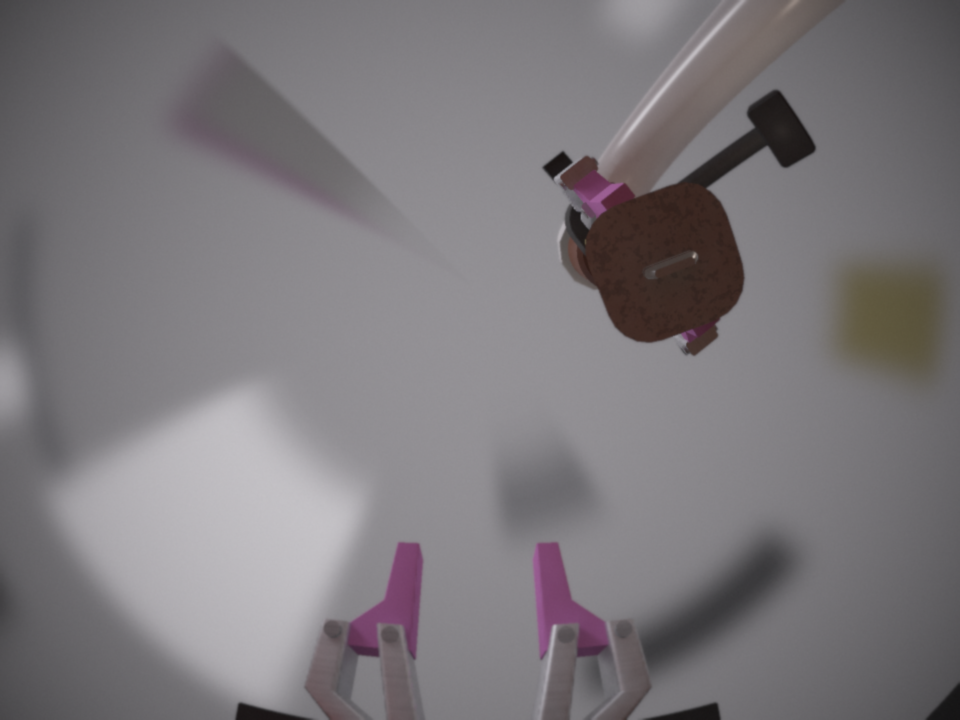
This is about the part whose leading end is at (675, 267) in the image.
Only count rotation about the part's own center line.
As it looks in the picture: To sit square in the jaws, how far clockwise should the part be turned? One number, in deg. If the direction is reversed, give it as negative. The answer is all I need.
-16
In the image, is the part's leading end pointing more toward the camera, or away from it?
toward
